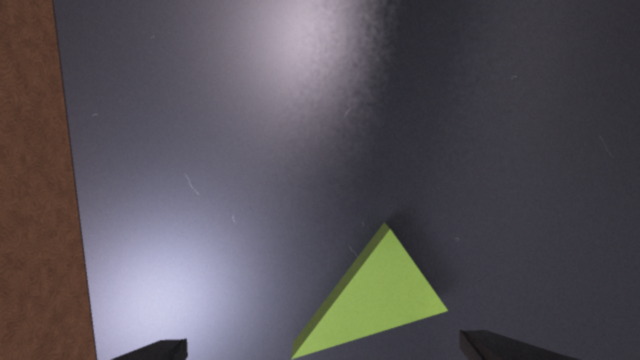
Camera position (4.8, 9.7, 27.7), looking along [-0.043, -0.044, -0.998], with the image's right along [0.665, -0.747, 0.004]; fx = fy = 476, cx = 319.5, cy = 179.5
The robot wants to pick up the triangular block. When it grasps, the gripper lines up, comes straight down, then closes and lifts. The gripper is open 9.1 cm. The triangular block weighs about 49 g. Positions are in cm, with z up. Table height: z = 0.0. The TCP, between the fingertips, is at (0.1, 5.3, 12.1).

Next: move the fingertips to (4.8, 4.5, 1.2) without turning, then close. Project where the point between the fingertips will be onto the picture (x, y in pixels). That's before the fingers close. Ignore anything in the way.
(387, 213)

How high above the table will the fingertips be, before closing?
1.2 cm

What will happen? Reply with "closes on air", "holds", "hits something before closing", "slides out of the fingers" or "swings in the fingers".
closes on air

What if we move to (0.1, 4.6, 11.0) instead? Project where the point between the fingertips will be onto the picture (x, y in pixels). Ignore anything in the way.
(338, 343)

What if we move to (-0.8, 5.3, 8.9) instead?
(308, 326)

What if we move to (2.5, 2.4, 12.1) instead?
(434, 347)

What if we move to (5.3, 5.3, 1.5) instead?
(383, 197)

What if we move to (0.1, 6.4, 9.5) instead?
(302, 297)

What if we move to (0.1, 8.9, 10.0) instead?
(251, 257)

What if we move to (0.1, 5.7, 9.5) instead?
(316, 309)
